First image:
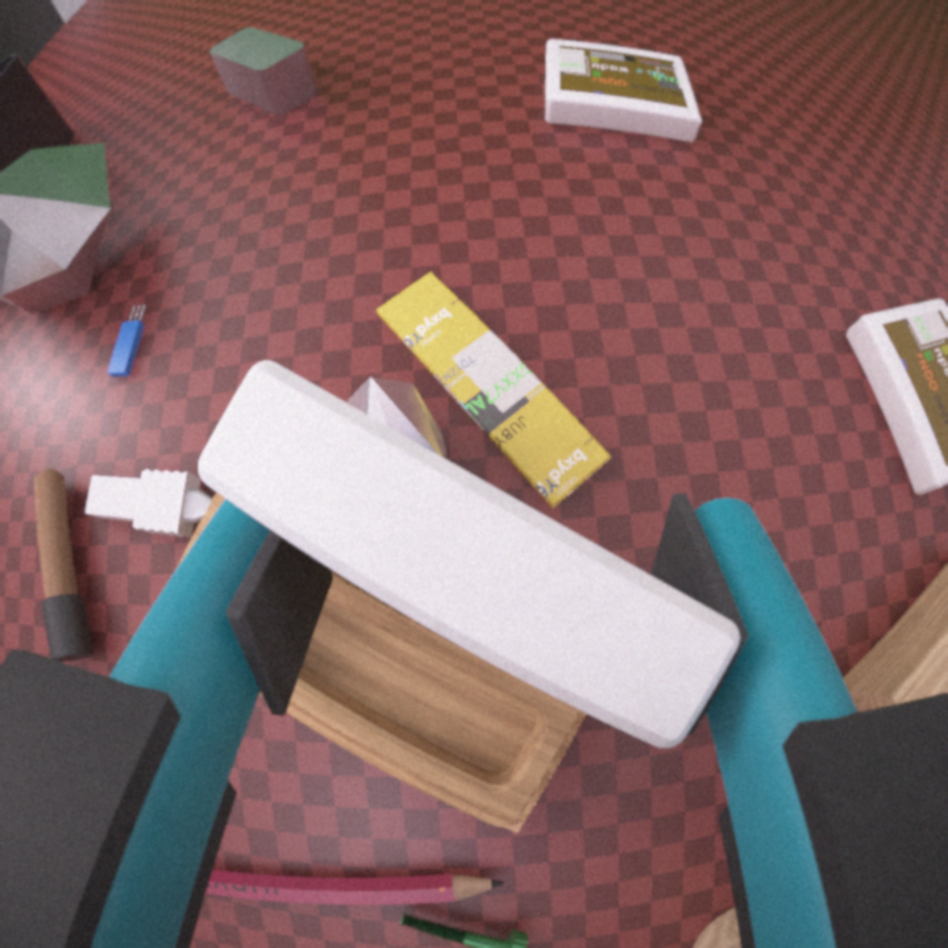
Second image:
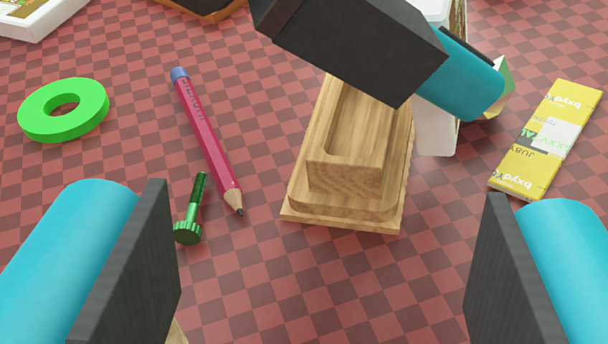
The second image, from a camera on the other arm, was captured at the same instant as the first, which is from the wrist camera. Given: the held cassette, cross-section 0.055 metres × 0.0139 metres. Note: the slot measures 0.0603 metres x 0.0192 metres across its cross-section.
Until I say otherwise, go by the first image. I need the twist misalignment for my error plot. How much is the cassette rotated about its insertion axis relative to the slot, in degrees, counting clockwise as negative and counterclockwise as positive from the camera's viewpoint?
-3°
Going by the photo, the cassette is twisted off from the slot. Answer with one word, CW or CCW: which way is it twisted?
CW
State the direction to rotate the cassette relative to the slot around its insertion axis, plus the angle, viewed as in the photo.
counterclockwise, 3°
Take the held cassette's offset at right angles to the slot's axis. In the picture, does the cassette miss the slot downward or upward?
It misses upward in the picture.
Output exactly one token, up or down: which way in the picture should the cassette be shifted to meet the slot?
down
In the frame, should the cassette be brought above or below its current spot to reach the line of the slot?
Below
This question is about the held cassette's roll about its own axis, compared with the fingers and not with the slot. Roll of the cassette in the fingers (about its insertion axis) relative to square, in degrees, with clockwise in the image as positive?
27°
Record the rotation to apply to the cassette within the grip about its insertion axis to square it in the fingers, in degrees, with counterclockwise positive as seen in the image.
+27°
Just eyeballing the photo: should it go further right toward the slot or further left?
It should go further left.
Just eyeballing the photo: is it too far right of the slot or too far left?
It's too far right.
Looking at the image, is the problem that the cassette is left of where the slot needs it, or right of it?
It's right of it.
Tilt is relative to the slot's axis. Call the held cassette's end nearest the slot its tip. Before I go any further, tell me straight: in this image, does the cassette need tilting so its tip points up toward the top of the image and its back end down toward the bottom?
No
